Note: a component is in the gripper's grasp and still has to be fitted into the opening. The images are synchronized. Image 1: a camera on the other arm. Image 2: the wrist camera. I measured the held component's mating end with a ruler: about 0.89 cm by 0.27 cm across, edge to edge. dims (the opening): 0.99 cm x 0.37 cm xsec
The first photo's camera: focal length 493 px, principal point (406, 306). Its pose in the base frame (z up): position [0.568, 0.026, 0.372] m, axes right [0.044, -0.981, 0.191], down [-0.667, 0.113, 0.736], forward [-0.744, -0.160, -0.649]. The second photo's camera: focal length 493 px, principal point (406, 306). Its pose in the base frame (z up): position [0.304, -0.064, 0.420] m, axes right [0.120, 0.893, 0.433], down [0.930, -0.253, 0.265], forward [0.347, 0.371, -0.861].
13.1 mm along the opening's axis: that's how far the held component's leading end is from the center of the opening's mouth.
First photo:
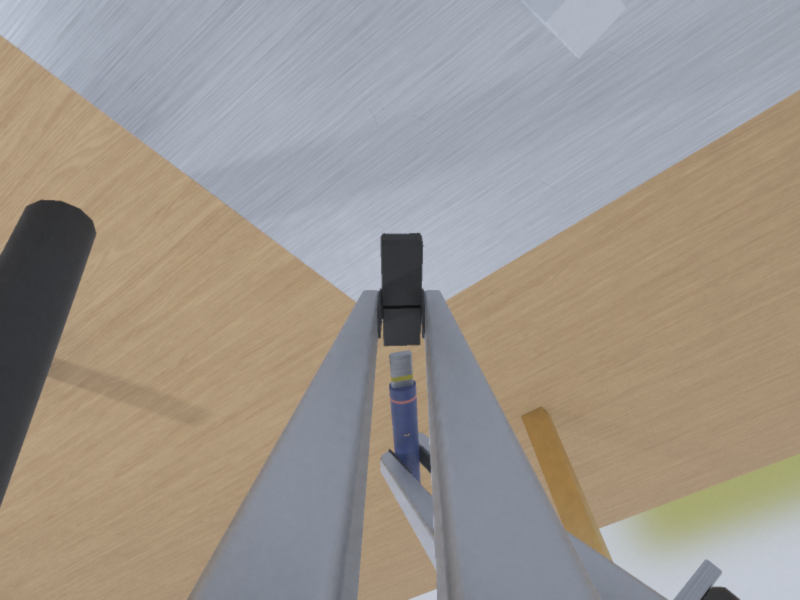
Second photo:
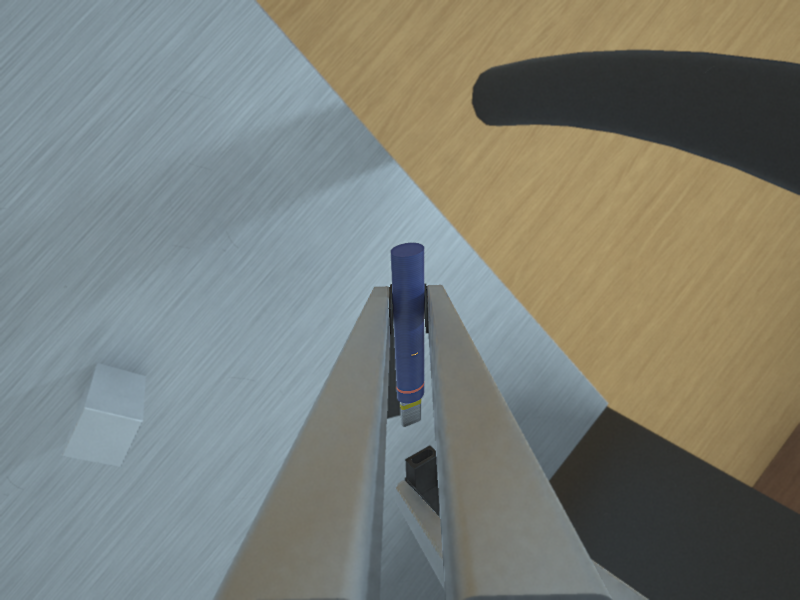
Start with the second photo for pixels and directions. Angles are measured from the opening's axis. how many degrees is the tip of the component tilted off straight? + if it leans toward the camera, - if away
-5.6°
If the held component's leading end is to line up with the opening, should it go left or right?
Right
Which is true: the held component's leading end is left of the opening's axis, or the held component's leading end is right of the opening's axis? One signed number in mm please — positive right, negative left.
-4.1
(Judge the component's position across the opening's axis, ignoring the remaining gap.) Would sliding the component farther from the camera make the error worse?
Yes
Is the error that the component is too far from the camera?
Yes
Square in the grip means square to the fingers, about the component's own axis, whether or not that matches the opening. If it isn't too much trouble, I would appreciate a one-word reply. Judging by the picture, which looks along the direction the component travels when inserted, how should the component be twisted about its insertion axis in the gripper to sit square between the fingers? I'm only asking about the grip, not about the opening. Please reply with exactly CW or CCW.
CW
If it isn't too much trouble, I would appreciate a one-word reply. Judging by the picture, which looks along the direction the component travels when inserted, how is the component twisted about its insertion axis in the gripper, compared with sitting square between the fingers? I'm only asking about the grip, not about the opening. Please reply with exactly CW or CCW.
CCW
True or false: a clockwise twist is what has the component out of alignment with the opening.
True
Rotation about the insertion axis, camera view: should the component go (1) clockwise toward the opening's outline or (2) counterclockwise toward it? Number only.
2
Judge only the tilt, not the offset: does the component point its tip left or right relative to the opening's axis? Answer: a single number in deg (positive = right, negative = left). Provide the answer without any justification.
-0.6
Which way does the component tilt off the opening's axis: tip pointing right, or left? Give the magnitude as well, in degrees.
Left, 0.6 degrees
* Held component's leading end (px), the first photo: (400, 353)
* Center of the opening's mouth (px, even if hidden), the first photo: (401, 340)
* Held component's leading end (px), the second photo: (411, 421)
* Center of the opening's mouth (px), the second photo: (422, 456)
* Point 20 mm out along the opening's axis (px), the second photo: (421, 419)
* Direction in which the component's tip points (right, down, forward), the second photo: [0.02, 0.81, 0.59]
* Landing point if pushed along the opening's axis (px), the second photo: (412, 445)
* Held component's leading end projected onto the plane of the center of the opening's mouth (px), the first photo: (400, 327)
